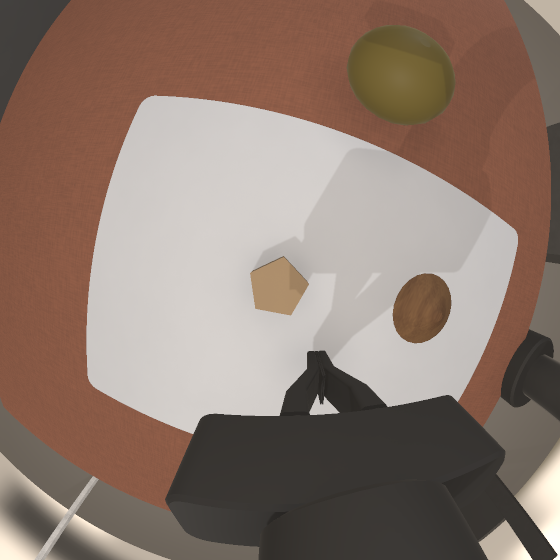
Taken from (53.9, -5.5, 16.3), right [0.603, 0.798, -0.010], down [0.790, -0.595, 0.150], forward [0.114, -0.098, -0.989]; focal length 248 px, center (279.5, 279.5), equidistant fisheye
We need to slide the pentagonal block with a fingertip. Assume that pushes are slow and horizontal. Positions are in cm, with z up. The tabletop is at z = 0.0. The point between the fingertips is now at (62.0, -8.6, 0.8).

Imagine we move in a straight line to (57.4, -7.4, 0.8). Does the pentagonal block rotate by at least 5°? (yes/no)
no

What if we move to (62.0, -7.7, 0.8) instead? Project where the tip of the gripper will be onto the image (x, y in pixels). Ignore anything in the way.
(326, 357)

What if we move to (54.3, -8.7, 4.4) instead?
(234, 289)
